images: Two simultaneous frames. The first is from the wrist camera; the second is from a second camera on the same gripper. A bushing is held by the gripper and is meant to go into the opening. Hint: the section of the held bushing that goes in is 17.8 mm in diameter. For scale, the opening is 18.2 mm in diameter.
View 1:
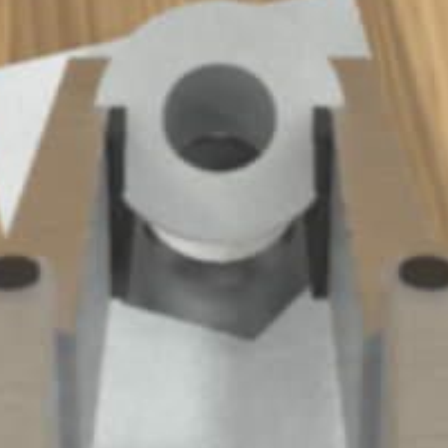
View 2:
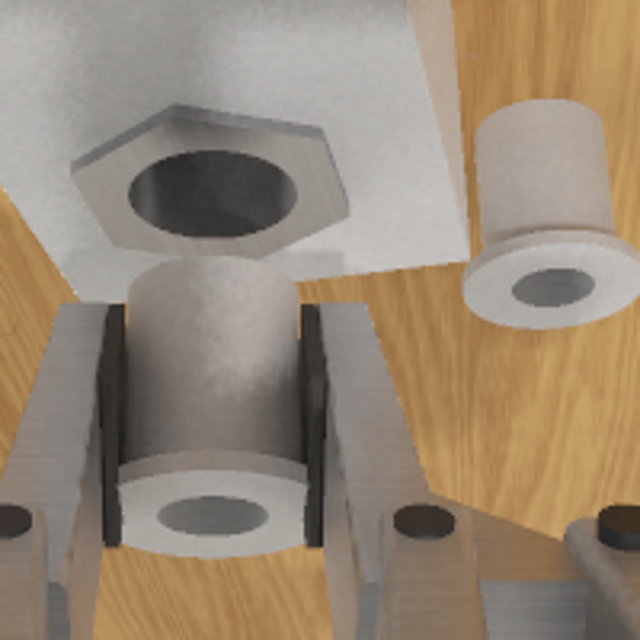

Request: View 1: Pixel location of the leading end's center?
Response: (219, 181)
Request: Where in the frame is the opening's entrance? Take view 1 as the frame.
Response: (219, 209)
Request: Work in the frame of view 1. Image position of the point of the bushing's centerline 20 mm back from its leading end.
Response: (219, 130)
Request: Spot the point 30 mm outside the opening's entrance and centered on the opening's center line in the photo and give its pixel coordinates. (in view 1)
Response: (219, 138)
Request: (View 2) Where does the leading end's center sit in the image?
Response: (212, 297)
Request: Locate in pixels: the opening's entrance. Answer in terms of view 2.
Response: (212, 196)
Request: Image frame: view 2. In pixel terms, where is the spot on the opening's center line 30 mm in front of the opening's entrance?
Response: (212, 454)
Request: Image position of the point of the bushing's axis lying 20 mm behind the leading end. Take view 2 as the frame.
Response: (212, 475)
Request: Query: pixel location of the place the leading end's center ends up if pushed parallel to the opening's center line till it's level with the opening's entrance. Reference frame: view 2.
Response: (212, 197)
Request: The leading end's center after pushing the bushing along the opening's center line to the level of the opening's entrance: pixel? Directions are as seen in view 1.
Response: (219, 208)
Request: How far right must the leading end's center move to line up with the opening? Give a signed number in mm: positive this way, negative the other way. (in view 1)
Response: 0
